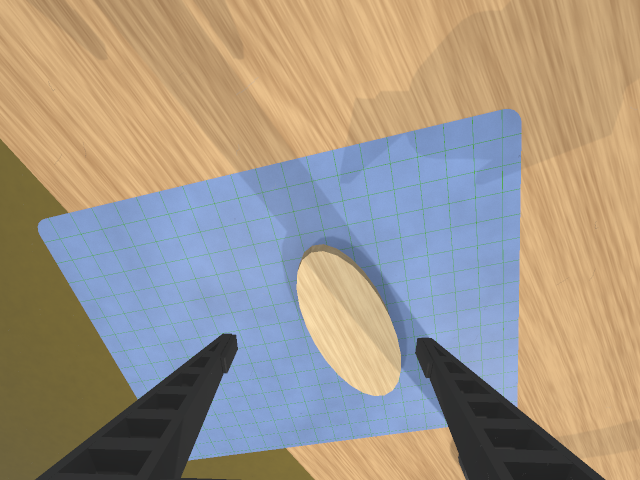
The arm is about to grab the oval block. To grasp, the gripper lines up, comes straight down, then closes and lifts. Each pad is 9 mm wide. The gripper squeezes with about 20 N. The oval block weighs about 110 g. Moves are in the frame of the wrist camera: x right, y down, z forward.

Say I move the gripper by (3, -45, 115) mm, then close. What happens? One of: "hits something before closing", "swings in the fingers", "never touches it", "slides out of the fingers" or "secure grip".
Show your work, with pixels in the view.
Open fingertips: (278, 245) and (374, 246)
Their height above the table: 3 mm
Way in: clear.
The fingers overlap it by 15 mm from their tips.
They meet a corner or a slope.
That's too steep for friction to hold.
Answer: slides out of the fingers
